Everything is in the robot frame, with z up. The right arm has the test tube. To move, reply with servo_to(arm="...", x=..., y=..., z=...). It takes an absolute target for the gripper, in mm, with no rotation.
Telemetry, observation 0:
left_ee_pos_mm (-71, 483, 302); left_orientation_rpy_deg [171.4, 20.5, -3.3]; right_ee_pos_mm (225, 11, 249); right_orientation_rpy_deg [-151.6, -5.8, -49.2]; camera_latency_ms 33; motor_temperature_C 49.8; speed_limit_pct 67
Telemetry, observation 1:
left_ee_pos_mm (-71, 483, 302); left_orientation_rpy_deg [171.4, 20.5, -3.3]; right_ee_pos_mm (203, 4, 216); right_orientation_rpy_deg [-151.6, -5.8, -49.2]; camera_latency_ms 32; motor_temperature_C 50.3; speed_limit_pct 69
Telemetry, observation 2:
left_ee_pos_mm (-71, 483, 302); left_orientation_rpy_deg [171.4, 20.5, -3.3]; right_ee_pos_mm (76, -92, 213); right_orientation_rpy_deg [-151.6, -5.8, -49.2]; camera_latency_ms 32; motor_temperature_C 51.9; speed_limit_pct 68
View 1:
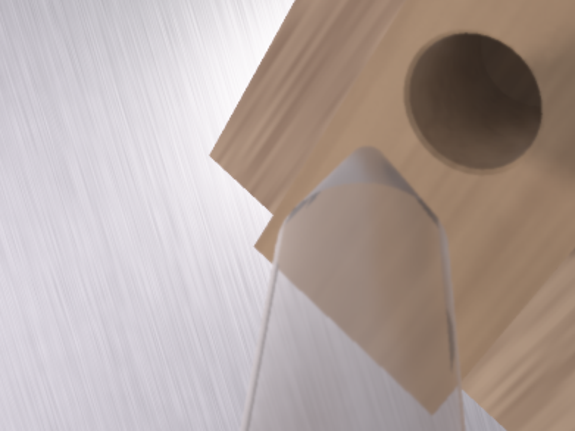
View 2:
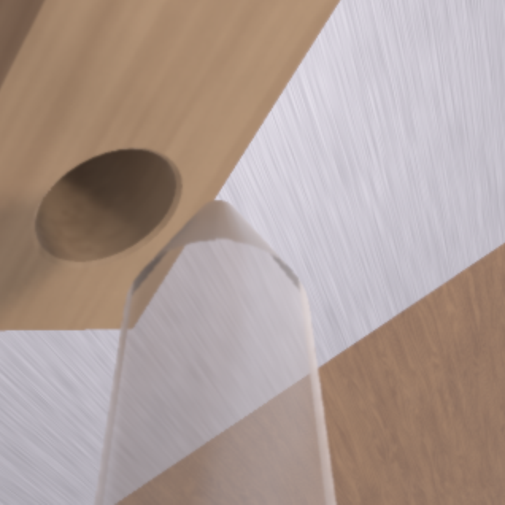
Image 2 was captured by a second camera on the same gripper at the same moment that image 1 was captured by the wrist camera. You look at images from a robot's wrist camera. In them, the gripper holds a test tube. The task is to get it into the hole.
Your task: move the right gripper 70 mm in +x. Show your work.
Now at (76, -92, 213)
Move by (70, 0, 0)
x: 76 + 70 = 146
y: -92 + 0 = -92
z: 213 + 0 = 213
Final answer: servo_to(arm="right", x=146, y=-92, z=213)
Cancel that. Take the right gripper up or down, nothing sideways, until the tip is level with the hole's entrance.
servo_to(arm="right", x=76, y=-92, z=196)
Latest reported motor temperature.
51.9 C
